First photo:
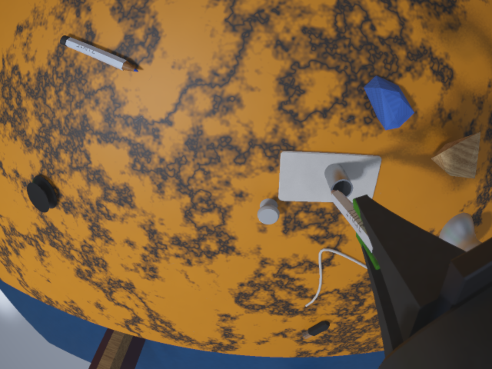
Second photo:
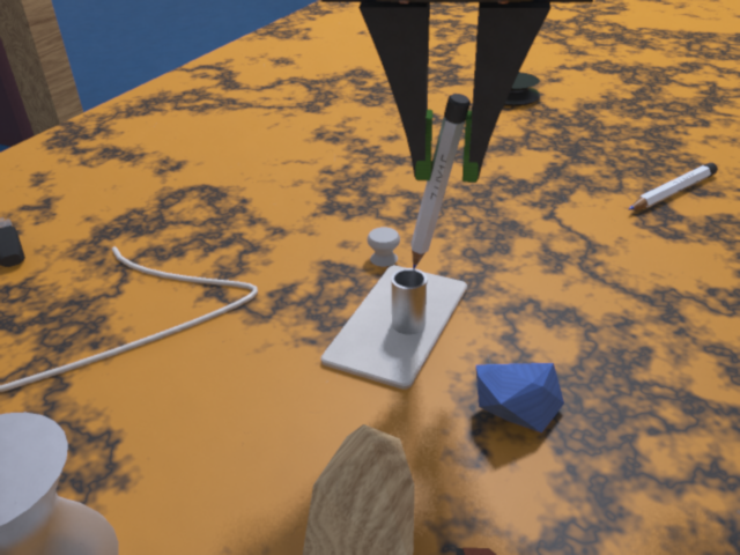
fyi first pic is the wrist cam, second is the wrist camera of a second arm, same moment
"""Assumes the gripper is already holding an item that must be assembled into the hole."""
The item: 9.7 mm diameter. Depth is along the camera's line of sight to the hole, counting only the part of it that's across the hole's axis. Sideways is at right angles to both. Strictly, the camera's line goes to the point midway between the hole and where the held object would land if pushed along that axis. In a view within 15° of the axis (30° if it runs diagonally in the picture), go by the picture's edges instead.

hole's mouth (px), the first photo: (342, 189)
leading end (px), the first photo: (331, 190)
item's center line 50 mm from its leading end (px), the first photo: (353, 215)
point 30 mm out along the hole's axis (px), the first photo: (351, 211)
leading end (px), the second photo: (413, 268)
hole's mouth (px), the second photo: (409, 278)
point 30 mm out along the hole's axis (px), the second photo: (409, 227)
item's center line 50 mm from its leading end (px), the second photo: (435, 190)
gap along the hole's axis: 0 mm
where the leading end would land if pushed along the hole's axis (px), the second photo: (413, 268)
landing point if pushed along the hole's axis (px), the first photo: (331, 190)
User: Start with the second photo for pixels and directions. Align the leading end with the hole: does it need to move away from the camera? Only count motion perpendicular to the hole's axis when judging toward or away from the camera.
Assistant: no
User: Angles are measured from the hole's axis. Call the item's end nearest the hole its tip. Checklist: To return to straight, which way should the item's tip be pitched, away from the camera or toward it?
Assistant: The tip should be pitched 7.7° toward the camera.
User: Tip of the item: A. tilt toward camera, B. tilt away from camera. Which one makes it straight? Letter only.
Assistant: A
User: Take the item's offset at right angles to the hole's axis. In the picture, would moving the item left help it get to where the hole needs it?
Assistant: Yes
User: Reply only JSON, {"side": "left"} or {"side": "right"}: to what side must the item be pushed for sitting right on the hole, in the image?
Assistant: {"side": "left"}
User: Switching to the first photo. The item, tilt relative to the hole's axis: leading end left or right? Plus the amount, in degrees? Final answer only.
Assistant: left, 8.9°
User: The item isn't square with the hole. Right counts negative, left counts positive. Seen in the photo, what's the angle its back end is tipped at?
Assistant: -8.9°
